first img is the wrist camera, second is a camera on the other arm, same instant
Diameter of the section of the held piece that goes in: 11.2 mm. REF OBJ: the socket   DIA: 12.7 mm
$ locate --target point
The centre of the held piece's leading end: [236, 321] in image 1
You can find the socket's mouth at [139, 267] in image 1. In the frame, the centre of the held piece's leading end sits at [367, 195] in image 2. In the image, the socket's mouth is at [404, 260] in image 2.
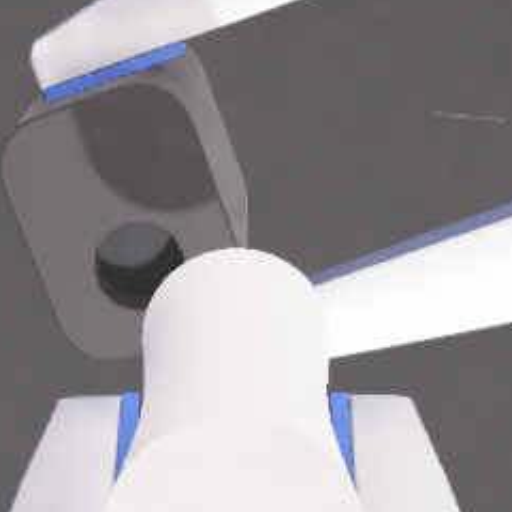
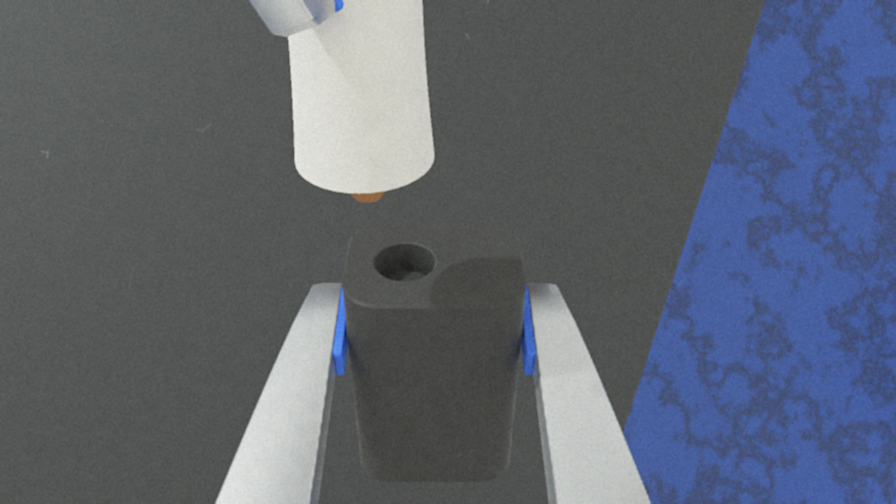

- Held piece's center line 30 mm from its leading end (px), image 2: [355, 23]
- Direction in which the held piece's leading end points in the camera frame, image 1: [-0.02, -0.31, 0.95]
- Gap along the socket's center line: 24.4 mm
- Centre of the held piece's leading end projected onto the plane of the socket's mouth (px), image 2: [375, 301]

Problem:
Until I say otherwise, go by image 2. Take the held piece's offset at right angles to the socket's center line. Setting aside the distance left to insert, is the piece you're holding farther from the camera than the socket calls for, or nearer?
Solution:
Nearer

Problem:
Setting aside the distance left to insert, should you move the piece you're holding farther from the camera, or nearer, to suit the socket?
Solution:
Farther
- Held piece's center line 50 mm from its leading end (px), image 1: [234, 473]
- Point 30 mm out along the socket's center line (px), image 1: [123, 330]
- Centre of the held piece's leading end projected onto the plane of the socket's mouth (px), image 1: [237, 270]
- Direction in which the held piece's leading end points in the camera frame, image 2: [0.00, 0.79, 0.61]
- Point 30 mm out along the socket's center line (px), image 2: [399, 130]
